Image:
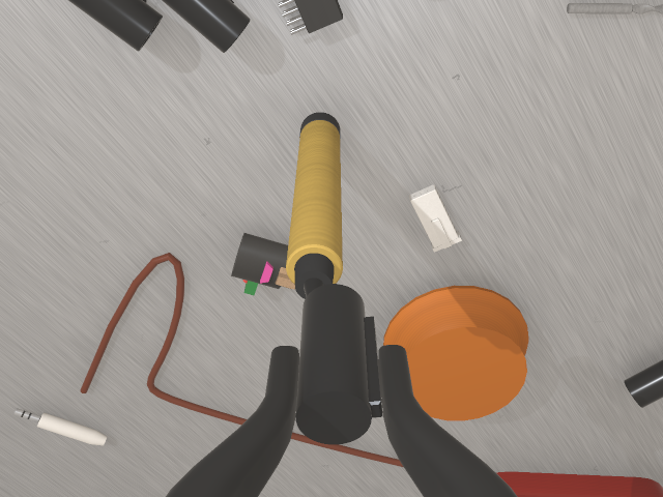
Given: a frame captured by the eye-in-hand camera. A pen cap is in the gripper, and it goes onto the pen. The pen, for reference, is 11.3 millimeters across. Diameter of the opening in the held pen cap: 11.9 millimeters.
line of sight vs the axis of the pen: 37°
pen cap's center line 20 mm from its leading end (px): [333, 361]
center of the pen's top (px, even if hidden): [313, 298]
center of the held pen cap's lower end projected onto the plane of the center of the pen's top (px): [333, 294]
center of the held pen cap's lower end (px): [333, 308]
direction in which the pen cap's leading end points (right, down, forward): [0.00, -0.54, 0.84]
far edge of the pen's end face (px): [313, 303]
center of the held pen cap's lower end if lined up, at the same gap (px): [312, 312]
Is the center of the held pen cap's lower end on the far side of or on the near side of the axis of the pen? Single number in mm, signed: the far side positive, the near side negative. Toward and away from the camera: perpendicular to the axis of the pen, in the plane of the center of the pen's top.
-1.4
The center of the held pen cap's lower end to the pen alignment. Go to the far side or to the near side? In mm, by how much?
1.4 mm to the far side
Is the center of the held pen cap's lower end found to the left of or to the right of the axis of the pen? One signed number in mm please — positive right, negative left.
5.5
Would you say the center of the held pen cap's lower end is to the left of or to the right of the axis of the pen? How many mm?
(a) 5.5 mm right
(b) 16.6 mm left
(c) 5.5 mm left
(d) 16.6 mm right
a
